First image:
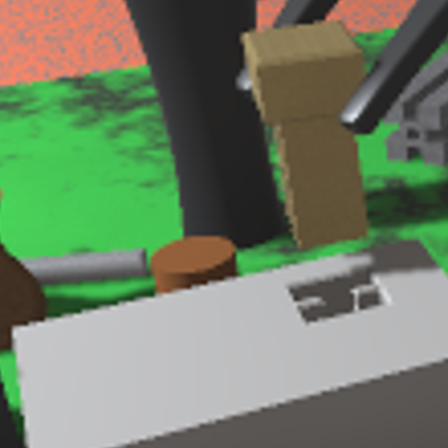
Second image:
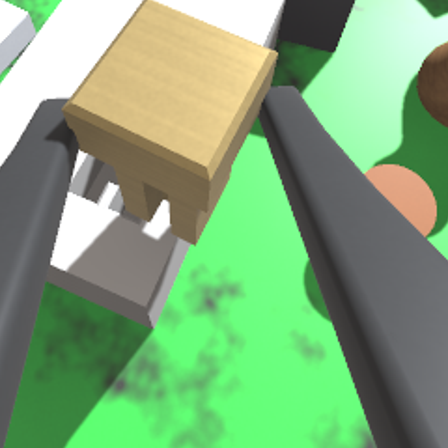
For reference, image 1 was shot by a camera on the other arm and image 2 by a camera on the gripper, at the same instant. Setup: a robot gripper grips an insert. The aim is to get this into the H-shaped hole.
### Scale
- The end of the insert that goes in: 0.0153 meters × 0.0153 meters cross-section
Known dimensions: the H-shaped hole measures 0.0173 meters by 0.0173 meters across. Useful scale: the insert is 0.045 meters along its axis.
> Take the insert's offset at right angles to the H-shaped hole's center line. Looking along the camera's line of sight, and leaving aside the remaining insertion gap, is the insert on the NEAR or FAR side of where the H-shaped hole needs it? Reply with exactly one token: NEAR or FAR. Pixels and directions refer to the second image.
NEAR
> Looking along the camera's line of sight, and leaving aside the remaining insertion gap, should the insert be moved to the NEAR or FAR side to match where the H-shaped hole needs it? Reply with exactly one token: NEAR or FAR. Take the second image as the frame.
FAR
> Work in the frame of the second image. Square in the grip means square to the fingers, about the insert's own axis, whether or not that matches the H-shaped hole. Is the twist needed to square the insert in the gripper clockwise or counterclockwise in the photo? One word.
counterclockwise
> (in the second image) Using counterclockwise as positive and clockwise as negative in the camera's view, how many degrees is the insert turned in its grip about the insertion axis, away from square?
-31°
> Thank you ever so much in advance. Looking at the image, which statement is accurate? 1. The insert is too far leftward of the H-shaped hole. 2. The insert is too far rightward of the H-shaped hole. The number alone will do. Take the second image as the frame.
2
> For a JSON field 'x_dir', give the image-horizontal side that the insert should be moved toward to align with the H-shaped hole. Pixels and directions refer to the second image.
left
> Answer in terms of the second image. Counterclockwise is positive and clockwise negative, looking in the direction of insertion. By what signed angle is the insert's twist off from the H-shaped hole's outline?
-4°
